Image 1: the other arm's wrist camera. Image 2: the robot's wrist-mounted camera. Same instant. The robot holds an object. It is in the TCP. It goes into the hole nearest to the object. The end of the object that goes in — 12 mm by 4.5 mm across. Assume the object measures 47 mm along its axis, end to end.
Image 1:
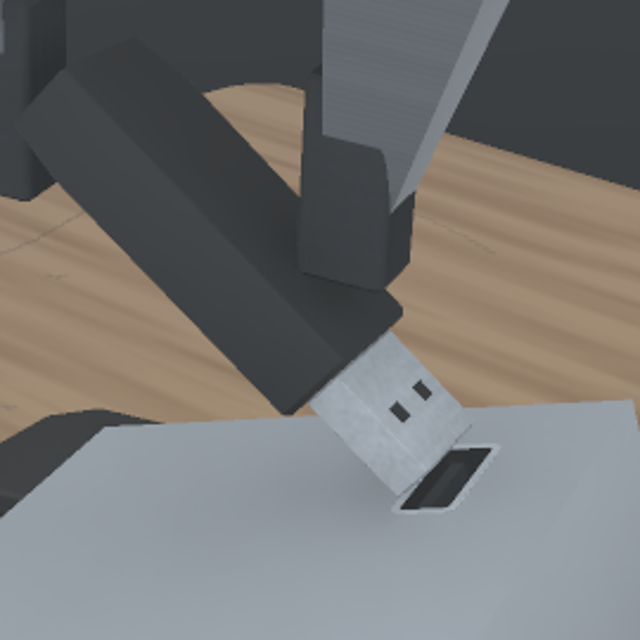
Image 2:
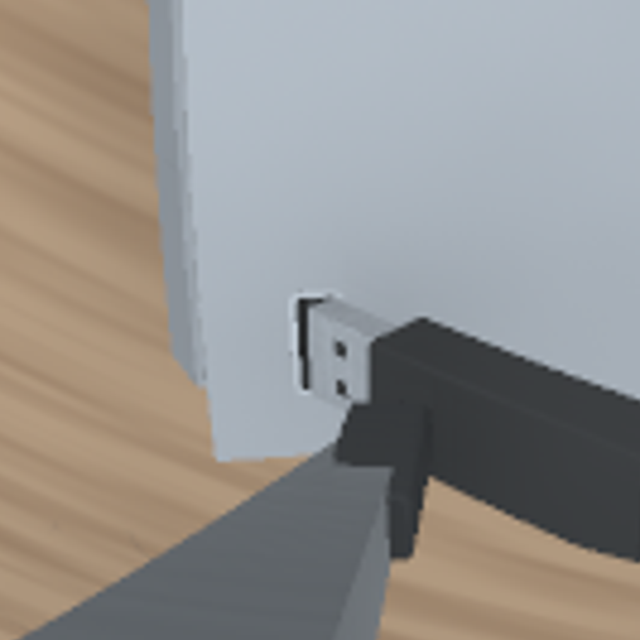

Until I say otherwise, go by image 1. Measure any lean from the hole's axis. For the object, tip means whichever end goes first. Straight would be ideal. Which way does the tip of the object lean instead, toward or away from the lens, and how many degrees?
Toward the lens, 20°

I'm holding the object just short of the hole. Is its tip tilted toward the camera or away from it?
Toward the camera.

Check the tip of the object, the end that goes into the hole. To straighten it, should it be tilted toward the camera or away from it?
Away from it

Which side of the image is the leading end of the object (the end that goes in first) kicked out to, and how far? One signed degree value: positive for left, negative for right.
-29°
